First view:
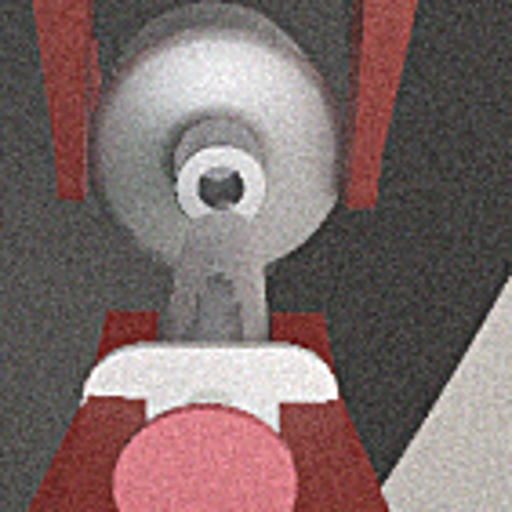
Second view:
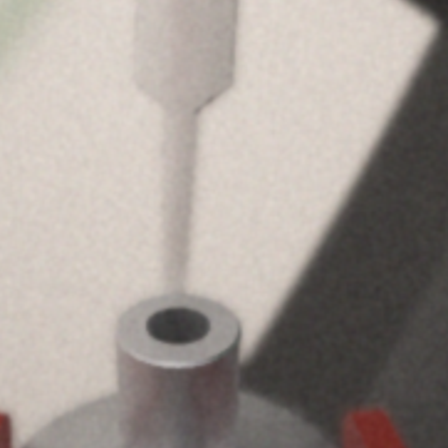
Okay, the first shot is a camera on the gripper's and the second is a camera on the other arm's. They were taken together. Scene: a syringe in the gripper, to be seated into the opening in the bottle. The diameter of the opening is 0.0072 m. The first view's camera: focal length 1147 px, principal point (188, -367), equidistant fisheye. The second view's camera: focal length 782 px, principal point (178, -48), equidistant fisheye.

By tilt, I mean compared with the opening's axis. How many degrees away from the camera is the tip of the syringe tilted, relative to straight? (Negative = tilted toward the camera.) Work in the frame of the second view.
2.8°
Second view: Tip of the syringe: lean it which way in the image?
Right
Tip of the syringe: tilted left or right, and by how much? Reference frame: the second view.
Left by 2.3°
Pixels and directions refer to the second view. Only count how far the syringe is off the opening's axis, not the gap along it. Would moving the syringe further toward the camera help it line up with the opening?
Yes
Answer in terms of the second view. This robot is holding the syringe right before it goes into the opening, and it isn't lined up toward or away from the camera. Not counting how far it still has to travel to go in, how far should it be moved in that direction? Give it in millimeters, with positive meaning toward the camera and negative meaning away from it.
+2.6 mm
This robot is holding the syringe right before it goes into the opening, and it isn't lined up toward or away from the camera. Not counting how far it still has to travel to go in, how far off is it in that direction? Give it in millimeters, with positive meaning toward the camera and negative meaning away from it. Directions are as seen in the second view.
-2.6 mm
